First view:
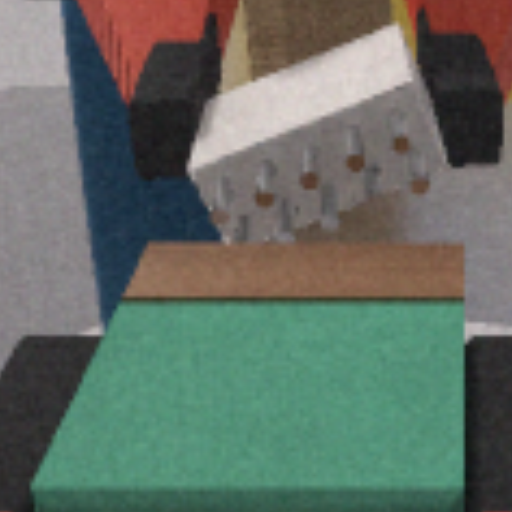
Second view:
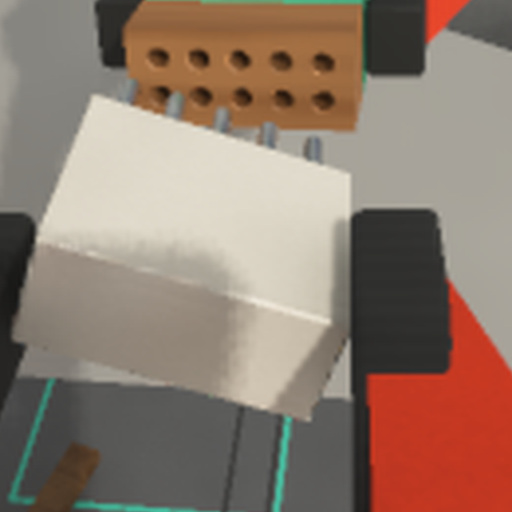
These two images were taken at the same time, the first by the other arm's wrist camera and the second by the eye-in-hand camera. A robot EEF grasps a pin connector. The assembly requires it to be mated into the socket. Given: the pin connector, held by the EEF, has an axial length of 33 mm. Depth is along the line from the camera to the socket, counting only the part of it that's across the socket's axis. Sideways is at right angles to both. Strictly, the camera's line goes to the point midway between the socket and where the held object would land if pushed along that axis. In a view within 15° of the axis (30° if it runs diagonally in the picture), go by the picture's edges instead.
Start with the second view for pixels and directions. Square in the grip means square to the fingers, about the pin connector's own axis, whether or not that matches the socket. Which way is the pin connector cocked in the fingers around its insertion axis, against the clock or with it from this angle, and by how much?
With the clock, 21°
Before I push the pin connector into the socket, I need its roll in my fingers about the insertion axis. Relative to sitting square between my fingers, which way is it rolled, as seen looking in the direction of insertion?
Clockwise
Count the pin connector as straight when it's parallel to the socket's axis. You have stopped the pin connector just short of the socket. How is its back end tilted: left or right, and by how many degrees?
Right, 6°
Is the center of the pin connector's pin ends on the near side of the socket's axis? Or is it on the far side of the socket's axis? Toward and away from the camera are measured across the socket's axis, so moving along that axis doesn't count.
near side
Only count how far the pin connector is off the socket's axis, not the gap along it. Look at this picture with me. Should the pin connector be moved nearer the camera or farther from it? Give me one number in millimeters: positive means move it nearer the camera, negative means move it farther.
-2 mm
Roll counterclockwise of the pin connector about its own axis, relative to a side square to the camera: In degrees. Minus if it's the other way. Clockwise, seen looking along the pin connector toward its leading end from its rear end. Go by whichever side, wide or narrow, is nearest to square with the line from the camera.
-8
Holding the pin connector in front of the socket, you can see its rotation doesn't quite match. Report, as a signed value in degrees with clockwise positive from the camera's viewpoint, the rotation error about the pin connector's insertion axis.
+21 degrees
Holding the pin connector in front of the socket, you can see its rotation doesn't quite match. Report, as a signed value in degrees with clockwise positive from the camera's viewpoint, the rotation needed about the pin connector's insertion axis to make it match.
-21 degrees
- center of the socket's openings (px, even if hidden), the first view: (310, 306)
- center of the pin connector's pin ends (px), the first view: (320, 201)
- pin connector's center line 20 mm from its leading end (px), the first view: (319, 135)
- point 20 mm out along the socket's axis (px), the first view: (331, 211)
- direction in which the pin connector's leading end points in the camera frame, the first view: [0.11, 0.45, -0.89]
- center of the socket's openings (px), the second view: (240, 80)
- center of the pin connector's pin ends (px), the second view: (216, 135)
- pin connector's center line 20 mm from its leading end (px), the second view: (196, 243)
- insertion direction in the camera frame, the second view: [0.12, -0.45, 0.88]
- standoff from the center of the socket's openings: 18 mm
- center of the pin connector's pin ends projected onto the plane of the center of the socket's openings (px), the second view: (246, 65)
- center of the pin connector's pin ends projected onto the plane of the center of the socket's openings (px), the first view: (299, 287)
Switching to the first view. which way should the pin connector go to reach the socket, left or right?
right
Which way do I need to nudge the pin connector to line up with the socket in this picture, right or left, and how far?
Right, 1 mm
